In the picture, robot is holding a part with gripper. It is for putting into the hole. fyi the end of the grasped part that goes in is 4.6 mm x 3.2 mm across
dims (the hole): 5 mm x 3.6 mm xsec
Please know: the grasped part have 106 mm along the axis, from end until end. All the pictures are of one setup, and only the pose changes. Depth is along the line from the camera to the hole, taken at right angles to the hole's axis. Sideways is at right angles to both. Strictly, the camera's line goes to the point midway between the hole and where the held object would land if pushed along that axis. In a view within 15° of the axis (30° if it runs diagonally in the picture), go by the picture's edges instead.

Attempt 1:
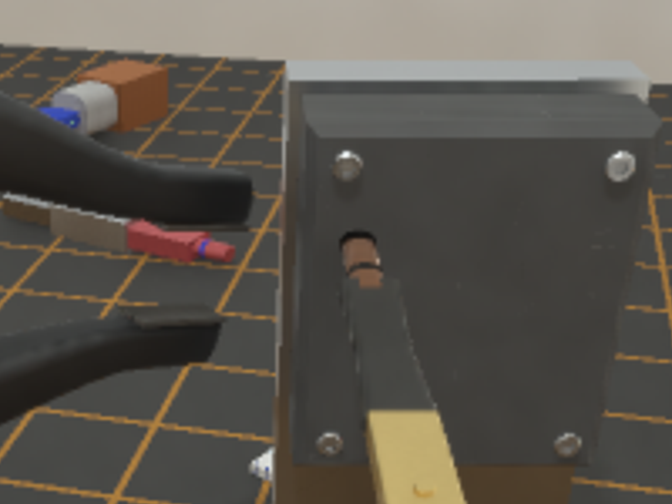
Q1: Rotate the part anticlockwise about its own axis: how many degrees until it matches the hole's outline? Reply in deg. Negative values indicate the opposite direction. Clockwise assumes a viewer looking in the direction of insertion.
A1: 0
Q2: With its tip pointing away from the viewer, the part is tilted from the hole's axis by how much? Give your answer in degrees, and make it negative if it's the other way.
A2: 0
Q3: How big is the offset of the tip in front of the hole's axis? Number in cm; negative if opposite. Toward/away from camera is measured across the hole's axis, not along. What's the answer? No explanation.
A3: 0.00
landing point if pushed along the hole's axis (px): (357, 243)
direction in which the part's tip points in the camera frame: [0.02, -0.53, 0.85]

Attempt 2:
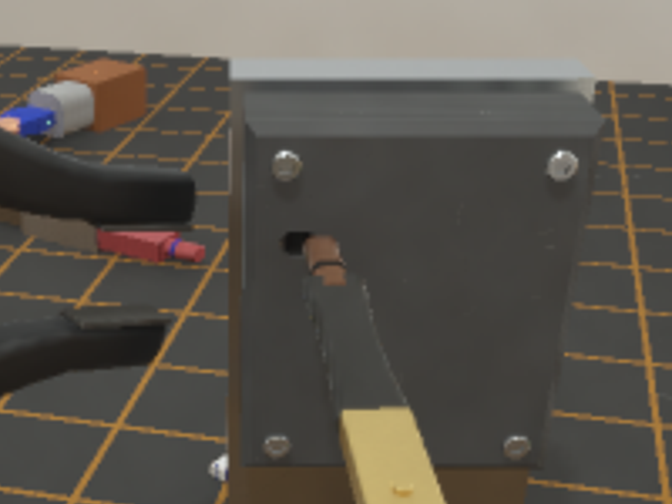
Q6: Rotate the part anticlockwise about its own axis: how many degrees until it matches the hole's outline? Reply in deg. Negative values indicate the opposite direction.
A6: 0
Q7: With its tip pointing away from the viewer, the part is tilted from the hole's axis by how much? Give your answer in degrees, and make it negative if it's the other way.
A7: -1
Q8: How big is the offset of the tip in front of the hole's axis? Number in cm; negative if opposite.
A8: -0.08
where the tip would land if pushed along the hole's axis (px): (319, 245)
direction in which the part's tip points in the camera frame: [-0.04, -0.53, 0.85]

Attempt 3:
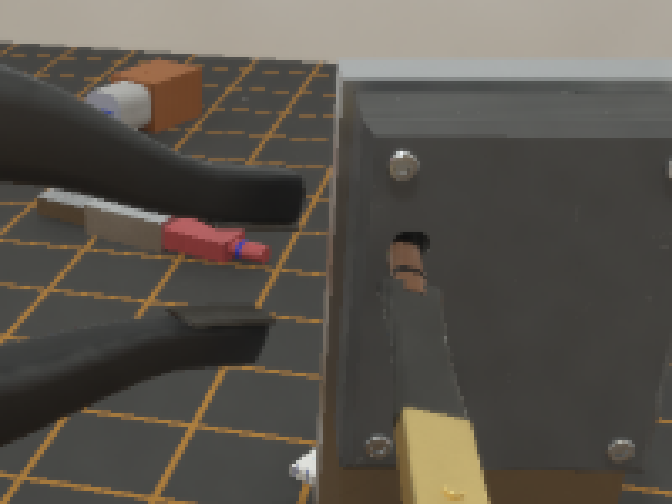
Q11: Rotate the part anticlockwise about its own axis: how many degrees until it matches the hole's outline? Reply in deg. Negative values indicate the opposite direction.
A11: 12
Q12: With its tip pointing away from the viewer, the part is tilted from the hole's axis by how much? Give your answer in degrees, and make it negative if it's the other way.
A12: 1
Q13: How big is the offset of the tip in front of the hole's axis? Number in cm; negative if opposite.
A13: -0.09
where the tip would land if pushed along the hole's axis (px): (403, 252)
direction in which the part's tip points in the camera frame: [0.08, -0.52, 0.85]

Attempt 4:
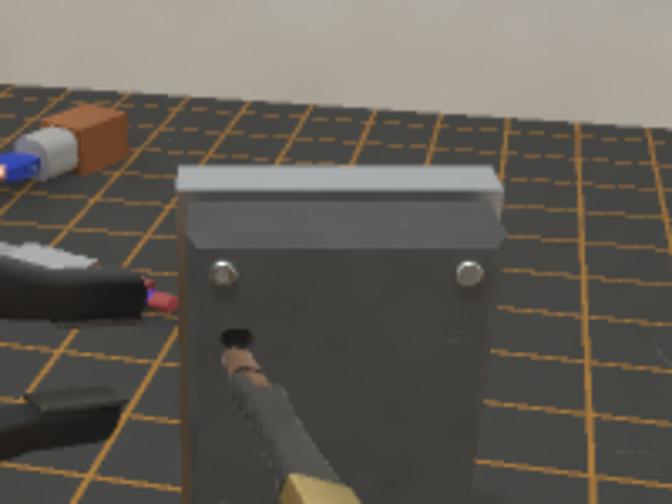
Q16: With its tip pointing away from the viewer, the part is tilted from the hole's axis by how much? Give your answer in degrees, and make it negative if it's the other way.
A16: 10
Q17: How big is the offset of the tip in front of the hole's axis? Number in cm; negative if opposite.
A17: 0.33
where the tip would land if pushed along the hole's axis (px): (236, 320)
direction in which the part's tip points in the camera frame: [-0.15, -0.37, 0.92]

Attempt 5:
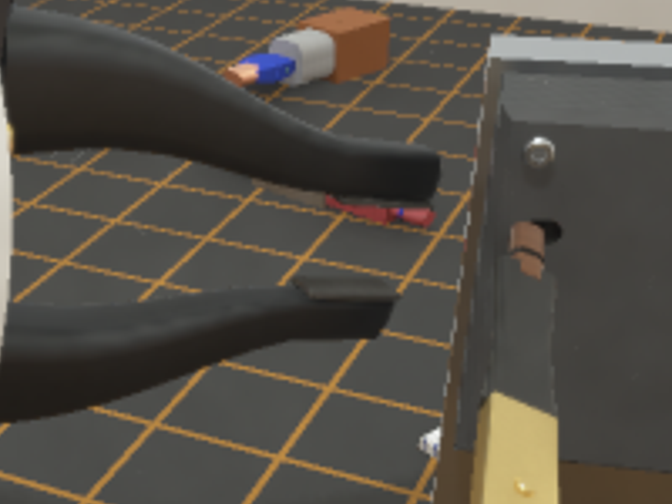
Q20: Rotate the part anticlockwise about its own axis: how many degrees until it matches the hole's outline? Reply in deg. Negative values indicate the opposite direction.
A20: 20
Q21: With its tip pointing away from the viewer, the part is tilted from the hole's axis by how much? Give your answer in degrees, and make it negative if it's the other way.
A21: 1
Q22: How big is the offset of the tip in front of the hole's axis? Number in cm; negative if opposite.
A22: 0.04
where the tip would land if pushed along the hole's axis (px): (527, 231)
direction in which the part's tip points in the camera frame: [0.25, -0.54, 0.80]

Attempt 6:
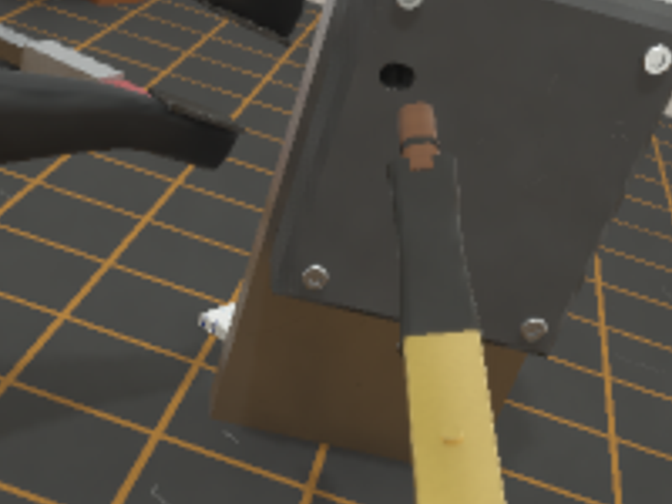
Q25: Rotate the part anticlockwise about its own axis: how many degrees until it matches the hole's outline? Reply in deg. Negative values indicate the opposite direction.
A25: -24
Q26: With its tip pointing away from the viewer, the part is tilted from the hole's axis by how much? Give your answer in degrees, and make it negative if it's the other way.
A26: -8
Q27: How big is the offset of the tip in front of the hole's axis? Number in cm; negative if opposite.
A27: 0.10
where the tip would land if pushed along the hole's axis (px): (397, 68)
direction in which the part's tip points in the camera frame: [0.08, -0.70, 0.71]

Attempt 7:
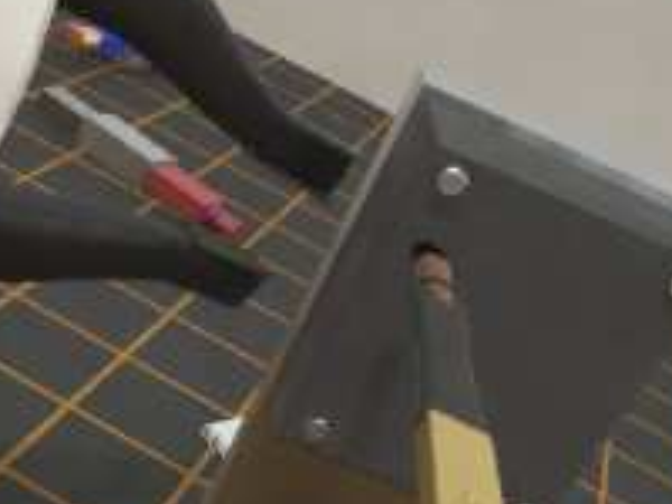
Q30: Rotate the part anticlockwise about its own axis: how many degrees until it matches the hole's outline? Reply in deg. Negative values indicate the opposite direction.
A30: 2
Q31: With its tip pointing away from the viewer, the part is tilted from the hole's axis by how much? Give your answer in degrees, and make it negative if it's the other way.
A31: 0
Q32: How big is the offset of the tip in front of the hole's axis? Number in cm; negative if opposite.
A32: 0.09
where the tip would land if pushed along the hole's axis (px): (430, 249)
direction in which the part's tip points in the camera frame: [0.13, -0.51, 0.85]

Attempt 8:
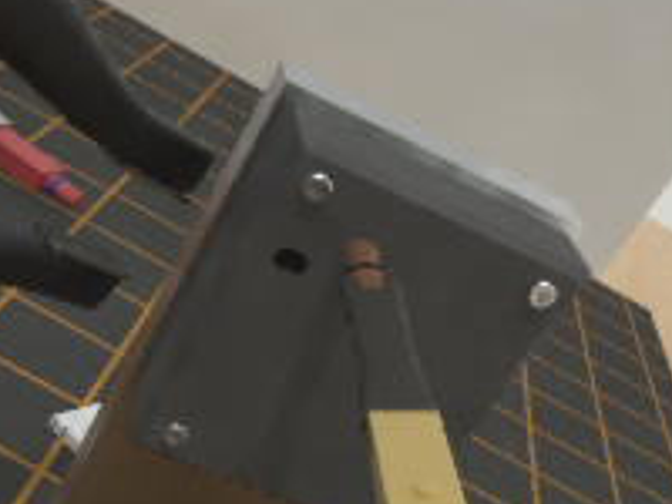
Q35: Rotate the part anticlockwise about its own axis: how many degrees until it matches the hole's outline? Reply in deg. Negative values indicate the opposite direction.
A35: -26
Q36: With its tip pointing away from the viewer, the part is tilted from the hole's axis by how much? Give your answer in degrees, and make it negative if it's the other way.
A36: 2
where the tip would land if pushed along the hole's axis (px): (358, 248)
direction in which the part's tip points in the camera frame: [0.02, -0.53, 0.85]
